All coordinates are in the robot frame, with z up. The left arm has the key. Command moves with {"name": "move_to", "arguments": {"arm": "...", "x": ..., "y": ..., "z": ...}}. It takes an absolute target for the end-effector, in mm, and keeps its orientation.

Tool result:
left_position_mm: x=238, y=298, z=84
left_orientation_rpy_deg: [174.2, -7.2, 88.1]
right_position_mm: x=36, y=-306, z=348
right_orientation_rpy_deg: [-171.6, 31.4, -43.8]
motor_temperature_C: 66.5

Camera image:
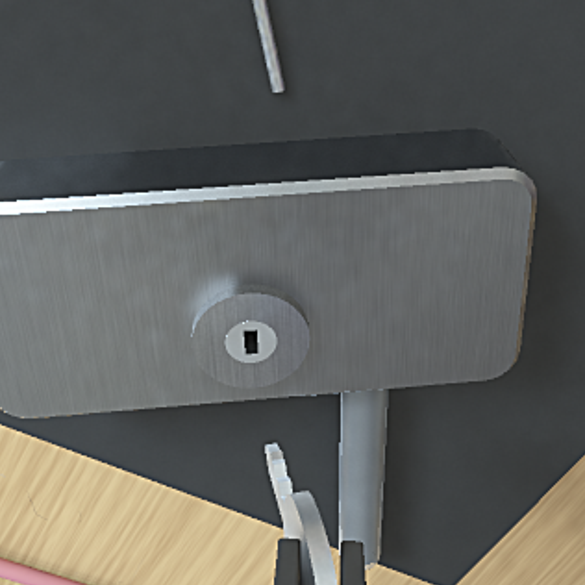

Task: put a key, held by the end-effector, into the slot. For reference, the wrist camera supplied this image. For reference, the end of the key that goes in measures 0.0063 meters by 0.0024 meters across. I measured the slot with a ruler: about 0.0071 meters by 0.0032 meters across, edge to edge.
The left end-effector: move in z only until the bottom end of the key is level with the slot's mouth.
{"name": "move_to", "arguments": {"arm": "left", "x": 238, "y": 298, "z": 60}}
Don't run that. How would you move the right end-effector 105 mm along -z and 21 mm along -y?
{"name": "move_to", "arguments": {"arm": "right", "x": 36, "y": -327, "z": 243}}
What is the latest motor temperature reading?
66.5 C
